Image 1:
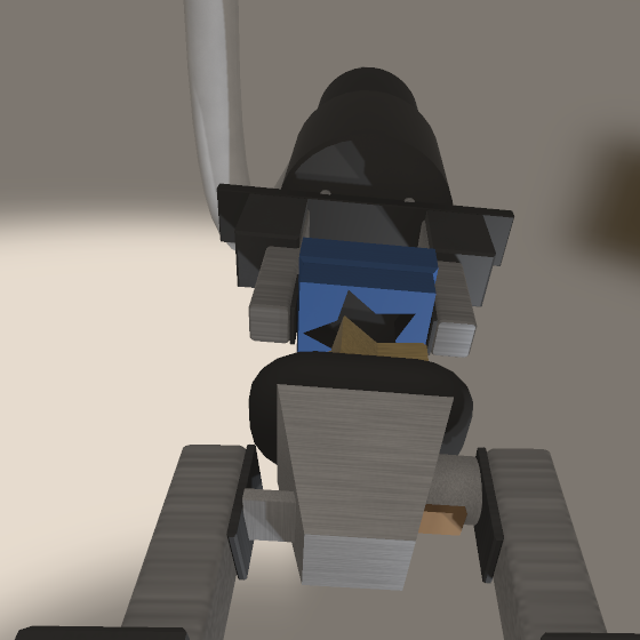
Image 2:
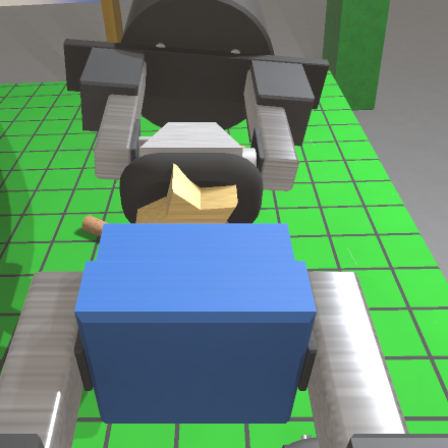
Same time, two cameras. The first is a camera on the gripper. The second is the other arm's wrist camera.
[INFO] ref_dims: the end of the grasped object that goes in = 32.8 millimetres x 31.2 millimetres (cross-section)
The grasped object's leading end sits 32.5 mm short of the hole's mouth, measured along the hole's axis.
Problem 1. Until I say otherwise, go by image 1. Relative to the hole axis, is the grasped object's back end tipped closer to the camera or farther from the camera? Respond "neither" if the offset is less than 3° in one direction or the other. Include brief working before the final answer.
If it were straight, the grasped object would be seen about 43° from end-on
It's seen about 43° from end-on
Its back end leans 43 - 43 = 0°
So: neither
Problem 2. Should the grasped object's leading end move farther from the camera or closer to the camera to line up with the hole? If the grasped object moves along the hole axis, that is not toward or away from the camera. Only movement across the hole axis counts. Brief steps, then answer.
Leading end at x=361, y=369, hole at x=362, y=337
Gap along the axis ≈ 32.5 mm
Pushed straight in, it lands at x=363, y=291
Its miss has a component of 46.6 px closer to the camera
Scale that way ≈ 2.71 px/mm
Offset = 46.6 / 2.71 = 17.2 mm
So: farther
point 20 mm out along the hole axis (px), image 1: x=361, y=384
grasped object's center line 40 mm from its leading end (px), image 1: x=357, y=521
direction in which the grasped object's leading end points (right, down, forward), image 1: [0.01, -0.60, 0.80]
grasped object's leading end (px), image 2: x=191, y=230
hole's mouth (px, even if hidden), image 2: x=195, y=279
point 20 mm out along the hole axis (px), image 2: x=195, y=219
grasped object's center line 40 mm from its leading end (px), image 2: x=191, y=151
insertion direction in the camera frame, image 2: [0.00, 0.61, -0.80]
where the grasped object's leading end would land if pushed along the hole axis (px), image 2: x=190, y=322
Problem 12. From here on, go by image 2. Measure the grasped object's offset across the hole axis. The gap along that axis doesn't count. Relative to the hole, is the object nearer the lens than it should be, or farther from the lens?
Farther
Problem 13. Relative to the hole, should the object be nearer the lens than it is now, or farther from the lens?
Nearer
